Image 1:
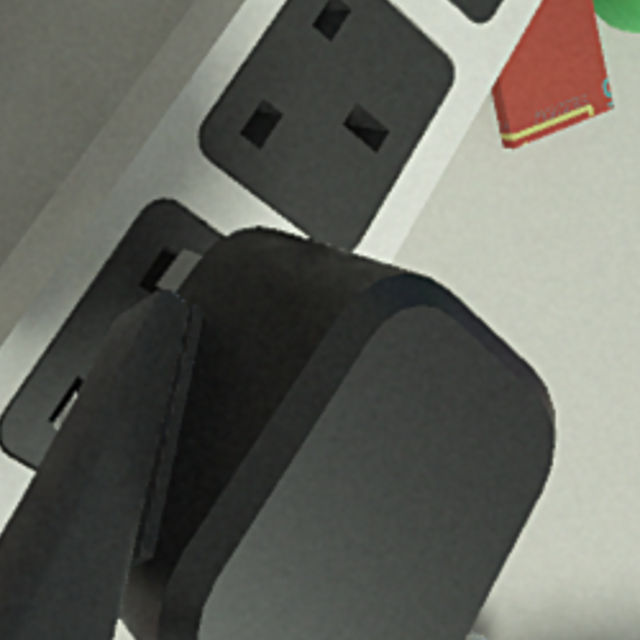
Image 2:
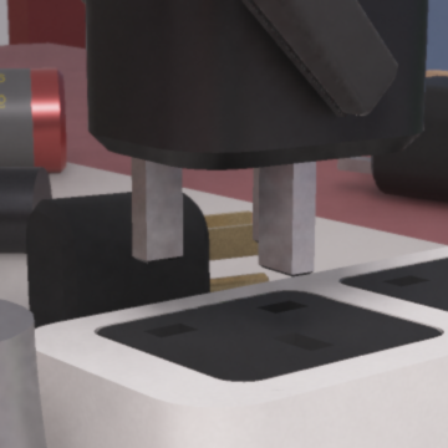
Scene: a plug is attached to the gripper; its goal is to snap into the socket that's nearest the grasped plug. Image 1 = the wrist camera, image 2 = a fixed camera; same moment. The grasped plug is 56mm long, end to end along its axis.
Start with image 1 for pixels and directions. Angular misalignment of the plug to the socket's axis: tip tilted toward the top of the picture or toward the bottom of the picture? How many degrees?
0 deg

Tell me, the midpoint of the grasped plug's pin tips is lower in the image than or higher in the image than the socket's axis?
higher

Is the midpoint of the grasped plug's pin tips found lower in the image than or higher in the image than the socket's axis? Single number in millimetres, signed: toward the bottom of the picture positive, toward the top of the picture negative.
-2

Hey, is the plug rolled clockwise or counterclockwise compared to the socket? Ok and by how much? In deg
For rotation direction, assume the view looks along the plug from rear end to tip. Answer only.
clockwise, 4 deg

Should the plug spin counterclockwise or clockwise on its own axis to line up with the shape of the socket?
counterclockwise

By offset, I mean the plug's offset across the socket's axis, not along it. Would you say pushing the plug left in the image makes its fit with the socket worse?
Yes

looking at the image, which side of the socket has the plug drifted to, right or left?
left
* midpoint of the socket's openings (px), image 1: (167, 368)
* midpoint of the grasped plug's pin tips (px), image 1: (177, 377)
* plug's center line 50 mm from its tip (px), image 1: (362, 507)
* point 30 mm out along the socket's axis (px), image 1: (253, 429)
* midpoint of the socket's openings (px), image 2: (268, 330)
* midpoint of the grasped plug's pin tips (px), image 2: (255, 261)
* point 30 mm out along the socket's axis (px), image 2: (269, 128)
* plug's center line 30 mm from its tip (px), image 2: (256, 55)
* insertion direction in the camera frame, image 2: [0.00, 0.96, 0.27]
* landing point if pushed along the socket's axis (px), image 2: (255, 327)
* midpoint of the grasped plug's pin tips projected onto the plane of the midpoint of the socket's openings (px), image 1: (152, 359)

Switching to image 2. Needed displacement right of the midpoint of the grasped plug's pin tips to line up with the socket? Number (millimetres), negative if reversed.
2

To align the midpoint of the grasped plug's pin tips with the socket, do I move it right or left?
right
